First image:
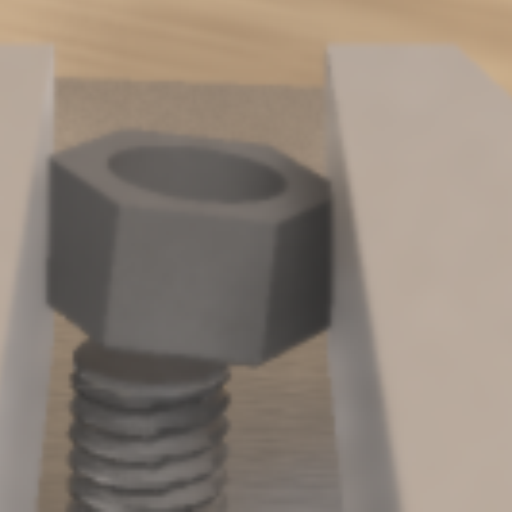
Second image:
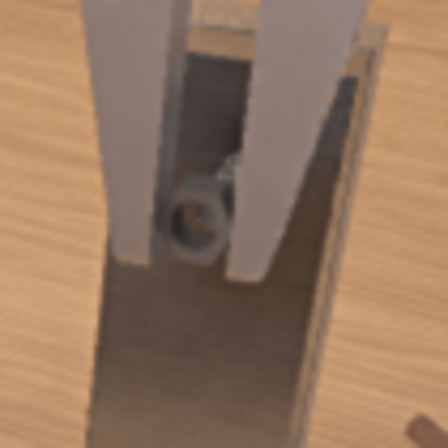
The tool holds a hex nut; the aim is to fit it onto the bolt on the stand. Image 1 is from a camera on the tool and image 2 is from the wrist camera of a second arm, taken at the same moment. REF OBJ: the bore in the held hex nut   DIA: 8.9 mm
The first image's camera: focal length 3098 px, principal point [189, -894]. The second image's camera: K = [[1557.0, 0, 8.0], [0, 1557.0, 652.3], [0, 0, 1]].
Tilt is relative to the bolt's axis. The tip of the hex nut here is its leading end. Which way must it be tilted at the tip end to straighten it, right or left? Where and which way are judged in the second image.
left

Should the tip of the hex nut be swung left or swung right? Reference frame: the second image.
It should be swung left.

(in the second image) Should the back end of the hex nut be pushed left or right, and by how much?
Right, 5°

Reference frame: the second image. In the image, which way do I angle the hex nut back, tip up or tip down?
Tip down

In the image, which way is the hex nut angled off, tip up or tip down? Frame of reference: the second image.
Tip up

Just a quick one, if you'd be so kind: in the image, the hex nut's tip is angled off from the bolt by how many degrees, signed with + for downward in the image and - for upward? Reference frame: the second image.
-2°

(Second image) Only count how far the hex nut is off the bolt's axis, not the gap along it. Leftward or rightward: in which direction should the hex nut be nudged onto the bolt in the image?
Rightward
